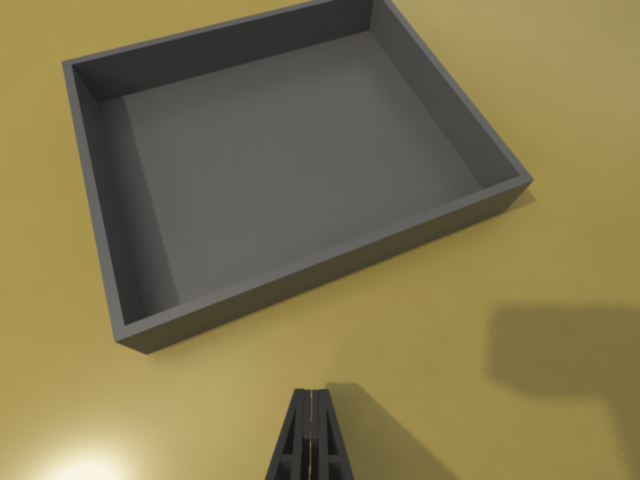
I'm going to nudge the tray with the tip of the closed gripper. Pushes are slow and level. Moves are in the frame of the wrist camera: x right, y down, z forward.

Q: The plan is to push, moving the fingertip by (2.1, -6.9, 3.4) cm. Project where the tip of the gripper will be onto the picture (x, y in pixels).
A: (362, 212)

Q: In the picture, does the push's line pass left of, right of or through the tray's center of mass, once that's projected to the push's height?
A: Right of it

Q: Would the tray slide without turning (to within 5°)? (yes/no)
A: no

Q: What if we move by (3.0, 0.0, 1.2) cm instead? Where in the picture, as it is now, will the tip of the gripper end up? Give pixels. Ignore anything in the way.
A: (391, 394)

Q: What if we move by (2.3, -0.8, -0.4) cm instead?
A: (381, 391)

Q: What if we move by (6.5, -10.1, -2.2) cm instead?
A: (541, 82)
